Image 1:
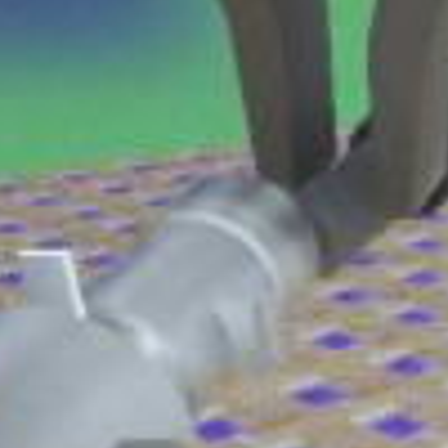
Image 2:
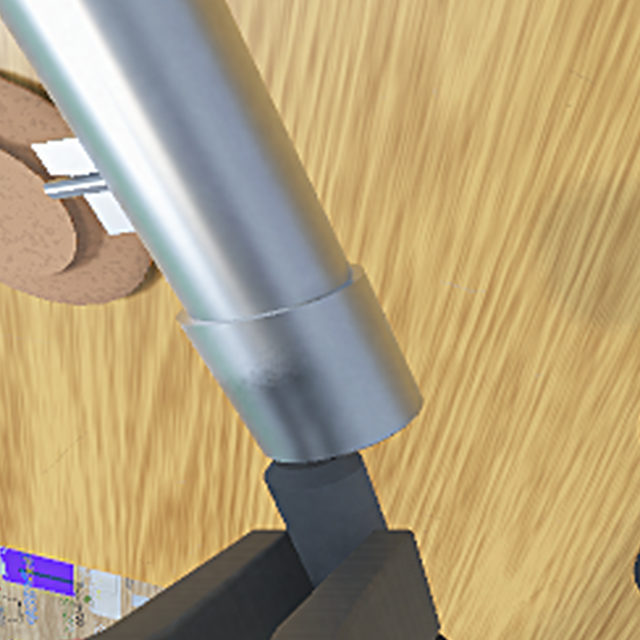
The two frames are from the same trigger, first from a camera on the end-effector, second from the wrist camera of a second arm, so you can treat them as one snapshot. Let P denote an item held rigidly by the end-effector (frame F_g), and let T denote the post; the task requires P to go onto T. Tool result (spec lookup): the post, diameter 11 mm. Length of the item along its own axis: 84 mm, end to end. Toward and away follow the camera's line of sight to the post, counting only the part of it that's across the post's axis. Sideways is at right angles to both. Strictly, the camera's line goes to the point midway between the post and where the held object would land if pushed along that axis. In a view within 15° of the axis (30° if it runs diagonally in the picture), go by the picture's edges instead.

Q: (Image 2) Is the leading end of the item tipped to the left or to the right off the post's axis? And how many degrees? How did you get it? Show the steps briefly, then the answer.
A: Leading end at (346, 423)
30 mm back along its center line: (185, 131)
If it were straight, that would be at (237, 126)
The difference has a component of 52.6 px to the left
At about 12.67 px/mm, that's 52.6 / 12.67 = 4.2 mm
Its rear end leans asin(4.2 / 30) = 8° that way, so its leading end points to the right
Answer: Right, 8°
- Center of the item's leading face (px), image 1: (246, 246)
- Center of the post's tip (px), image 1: (302, 241)
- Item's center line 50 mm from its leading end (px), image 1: (75, 422)
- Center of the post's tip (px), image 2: (308, 454)
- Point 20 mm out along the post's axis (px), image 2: (238, 283)
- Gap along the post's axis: 4.0 mm
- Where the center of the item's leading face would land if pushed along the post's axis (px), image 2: (357, 454)
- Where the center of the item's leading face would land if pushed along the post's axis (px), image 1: (260, 236)
